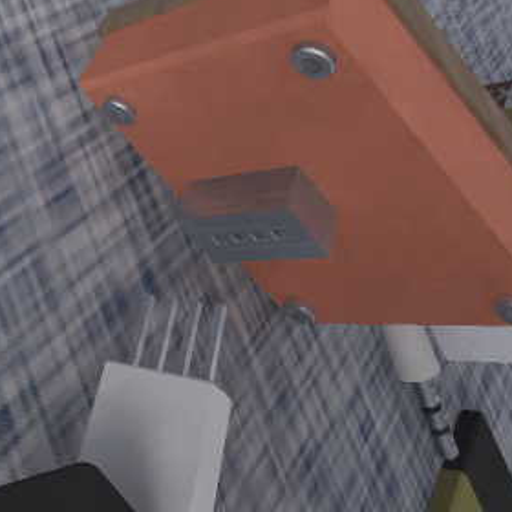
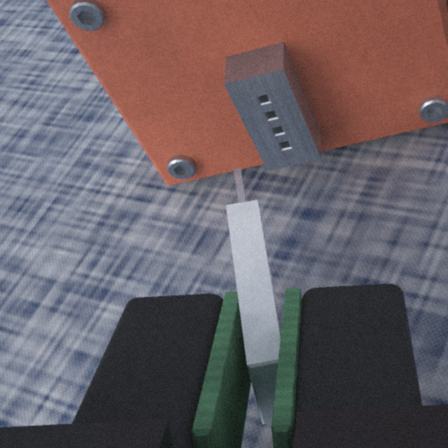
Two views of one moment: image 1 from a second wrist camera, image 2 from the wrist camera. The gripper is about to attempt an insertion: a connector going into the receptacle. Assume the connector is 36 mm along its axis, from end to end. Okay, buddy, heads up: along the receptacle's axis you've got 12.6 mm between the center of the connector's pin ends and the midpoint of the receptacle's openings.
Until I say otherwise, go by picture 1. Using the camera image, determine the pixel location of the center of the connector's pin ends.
(184, 300)
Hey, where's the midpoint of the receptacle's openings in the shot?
(247, 237)
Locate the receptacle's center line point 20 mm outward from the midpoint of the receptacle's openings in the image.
(203, 393)
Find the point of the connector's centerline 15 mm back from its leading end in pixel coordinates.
(151, 444)
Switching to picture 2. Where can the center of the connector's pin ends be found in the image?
(242, 194)
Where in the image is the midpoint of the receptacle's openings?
(274, 123)
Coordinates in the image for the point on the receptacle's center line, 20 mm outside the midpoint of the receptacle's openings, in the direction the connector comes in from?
(272, 216)
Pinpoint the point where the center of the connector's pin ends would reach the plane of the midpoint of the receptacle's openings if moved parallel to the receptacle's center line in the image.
(245, 138)
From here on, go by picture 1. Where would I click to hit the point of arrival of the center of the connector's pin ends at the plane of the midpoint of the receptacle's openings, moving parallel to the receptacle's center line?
(214, 211)
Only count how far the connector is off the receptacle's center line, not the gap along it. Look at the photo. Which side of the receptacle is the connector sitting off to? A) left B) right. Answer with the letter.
A
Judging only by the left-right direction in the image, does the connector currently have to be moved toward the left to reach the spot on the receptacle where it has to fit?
No
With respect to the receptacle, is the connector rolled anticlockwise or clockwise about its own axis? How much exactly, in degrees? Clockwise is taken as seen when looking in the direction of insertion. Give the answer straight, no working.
Clockwise, 13°
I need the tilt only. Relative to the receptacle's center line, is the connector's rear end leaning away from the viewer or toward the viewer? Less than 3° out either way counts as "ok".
Away
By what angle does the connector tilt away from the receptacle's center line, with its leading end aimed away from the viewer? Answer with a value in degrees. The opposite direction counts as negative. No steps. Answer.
-7
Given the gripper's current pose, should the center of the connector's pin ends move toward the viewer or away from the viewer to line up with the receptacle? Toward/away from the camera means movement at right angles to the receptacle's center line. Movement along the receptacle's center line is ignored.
Away
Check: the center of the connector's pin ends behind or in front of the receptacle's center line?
In front
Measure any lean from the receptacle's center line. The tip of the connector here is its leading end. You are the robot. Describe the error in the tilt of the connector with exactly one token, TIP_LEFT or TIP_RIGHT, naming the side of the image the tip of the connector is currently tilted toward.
TIP_LEFT
